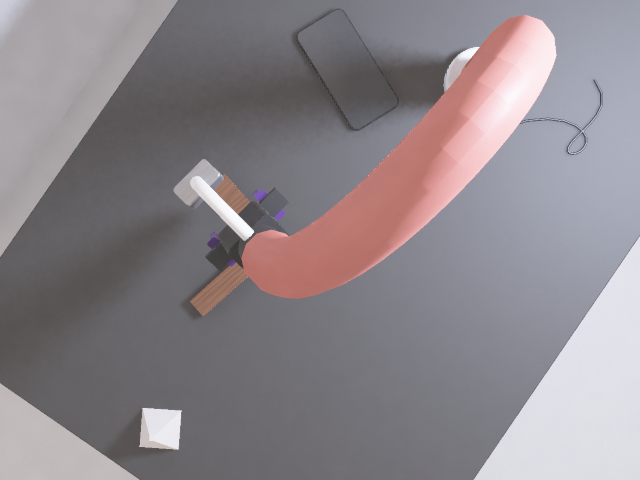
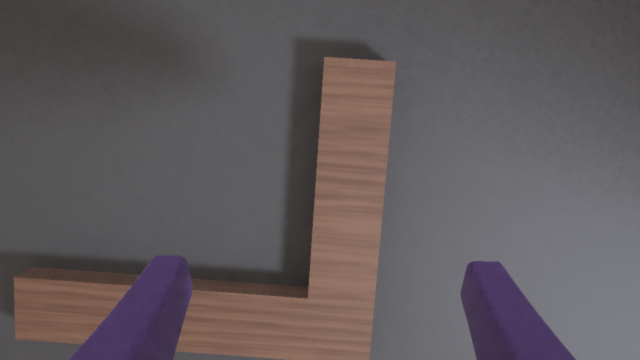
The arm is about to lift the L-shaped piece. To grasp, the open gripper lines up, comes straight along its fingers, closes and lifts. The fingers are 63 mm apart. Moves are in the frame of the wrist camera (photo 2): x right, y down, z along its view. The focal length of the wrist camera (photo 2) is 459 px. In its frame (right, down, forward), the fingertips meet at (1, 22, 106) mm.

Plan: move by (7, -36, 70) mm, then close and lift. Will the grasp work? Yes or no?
Yes

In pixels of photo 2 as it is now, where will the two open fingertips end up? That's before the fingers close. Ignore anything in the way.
(260, 141) and (425, 144)

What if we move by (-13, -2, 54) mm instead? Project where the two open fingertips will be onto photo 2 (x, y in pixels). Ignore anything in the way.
(197, 236) and (378, 239)

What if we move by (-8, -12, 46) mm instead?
(205, 208) and (396, 211)

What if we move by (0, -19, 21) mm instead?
(211, 190) and (440, 194)

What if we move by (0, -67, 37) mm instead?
(223, 33) and (426, 35)

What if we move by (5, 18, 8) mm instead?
(217, 339) and (472, 345)

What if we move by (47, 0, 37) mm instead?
(374, 249) and (578, 252)
